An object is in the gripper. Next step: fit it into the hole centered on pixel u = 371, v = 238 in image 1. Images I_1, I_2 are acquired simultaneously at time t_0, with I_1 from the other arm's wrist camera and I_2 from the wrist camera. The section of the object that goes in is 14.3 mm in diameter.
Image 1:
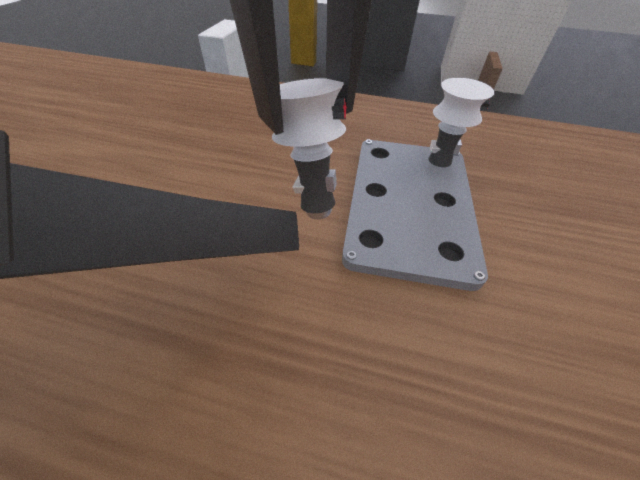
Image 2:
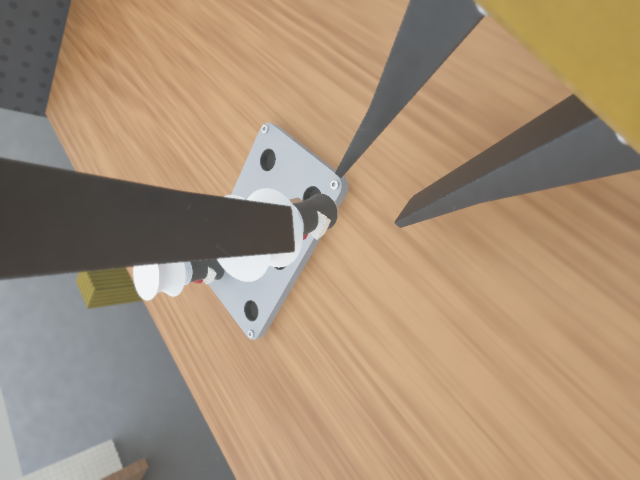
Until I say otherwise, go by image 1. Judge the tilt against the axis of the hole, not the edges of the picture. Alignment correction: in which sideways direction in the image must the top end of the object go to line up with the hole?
Right
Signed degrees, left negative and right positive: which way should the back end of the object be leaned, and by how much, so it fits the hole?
+9°
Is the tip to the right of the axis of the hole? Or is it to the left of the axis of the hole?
Left
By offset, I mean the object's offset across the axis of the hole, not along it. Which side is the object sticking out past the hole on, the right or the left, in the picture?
left
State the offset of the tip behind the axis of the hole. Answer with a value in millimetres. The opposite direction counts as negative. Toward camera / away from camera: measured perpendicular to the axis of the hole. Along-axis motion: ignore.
-10.2
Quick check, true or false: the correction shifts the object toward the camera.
False
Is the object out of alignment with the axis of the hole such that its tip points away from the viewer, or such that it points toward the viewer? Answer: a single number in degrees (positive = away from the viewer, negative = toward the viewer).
-10
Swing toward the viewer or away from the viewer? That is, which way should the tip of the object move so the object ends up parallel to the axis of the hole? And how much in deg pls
10° away
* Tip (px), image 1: (319, 213)
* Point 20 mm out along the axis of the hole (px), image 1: (376, 215)
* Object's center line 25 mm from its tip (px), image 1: (313, 171)
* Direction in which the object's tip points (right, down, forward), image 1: [0.11, 0.78, 0.61]
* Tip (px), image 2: (328, 209)
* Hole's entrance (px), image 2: (312, 198)
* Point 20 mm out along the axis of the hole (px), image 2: (290, 195)
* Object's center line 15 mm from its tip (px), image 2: (311, 215)
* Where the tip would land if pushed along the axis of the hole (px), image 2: (355, 212)
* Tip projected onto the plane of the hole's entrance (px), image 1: (318, 244)
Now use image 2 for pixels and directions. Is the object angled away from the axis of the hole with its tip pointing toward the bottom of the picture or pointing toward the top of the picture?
Up
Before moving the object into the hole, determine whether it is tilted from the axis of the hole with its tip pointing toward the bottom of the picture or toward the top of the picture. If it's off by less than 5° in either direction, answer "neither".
Up
